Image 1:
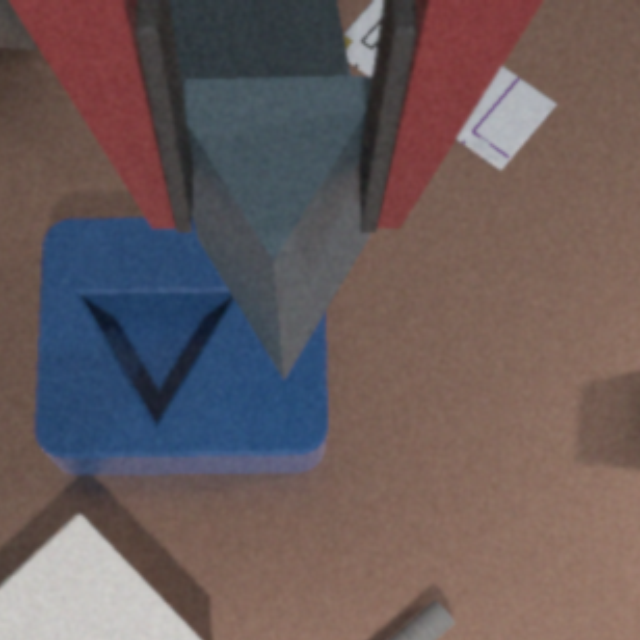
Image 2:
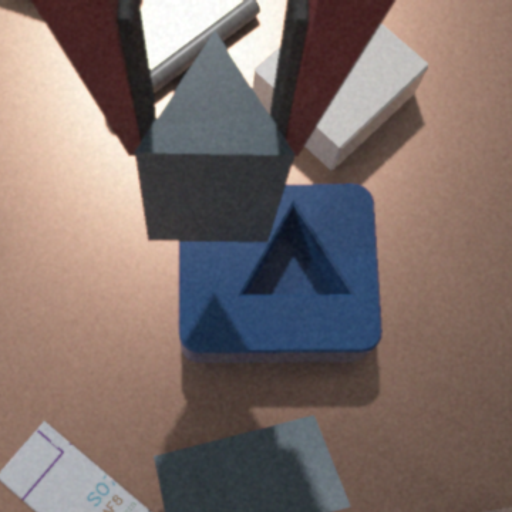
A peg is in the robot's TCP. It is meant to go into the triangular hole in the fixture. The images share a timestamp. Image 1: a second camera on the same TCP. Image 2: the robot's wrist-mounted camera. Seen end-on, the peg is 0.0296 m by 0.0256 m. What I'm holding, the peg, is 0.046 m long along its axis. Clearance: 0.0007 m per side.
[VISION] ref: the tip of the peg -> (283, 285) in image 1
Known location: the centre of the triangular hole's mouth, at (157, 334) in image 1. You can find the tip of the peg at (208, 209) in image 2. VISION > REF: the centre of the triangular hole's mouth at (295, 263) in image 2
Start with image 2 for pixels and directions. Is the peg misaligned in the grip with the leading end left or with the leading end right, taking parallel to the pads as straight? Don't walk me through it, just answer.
Left
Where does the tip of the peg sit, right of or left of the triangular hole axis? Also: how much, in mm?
Left, 25.9 mm
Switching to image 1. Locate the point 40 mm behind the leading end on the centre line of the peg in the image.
(275, 162)
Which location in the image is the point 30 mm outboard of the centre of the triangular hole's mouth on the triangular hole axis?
(136, 271)
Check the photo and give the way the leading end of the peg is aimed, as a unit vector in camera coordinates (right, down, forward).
[0.04, 0.21, 0.98]
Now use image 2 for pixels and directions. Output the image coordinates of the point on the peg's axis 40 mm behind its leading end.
(213, 128)
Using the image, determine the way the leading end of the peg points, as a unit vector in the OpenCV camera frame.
[-0.04, 0.21, 0.98]
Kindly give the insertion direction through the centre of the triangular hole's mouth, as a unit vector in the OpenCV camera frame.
[-0.01, 0.21, 0.98]
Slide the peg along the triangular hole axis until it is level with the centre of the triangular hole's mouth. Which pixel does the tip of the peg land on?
(207, 252)
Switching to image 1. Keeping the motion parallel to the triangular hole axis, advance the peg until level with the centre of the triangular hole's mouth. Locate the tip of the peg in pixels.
(284, 350)
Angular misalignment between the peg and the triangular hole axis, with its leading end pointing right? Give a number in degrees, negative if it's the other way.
1
